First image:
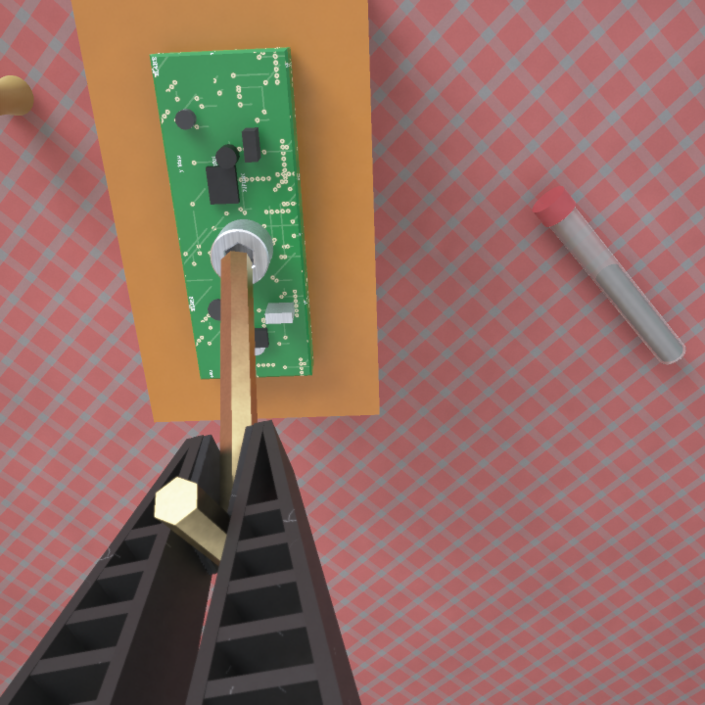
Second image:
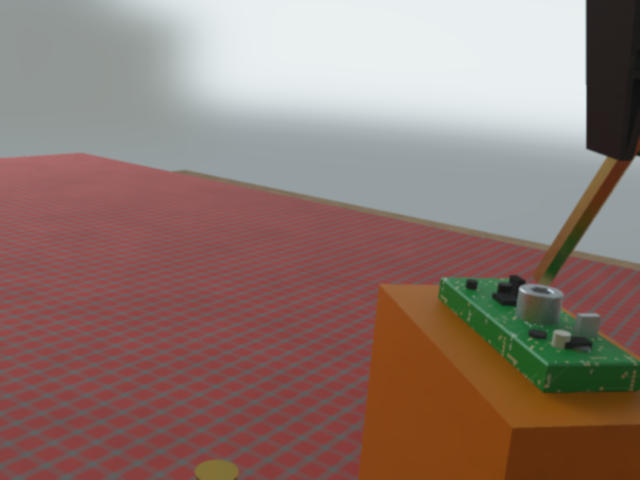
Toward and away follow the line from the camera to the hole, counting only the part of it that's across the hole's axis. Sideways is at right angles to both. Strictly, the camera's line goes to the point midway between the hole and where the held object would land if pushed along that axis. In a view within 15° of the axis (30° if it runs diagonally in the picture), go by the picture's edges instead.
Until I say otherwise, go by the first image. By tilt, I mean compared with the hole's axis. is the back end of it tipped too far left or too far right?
right

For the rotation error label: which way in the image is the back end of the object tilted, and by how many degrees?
Right, 19°

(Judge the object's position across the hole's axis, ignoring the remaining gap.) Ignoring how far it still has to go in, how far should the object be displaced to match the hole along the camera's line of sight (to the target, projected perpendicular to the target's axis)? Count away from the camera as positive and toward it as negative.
+0.8 mm

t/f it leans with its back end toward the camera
false

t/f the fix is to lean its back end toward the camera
true

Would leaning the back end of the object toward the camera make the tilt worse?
No

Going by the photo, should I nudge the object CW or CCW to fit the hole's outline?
Nudge it 13° CW.
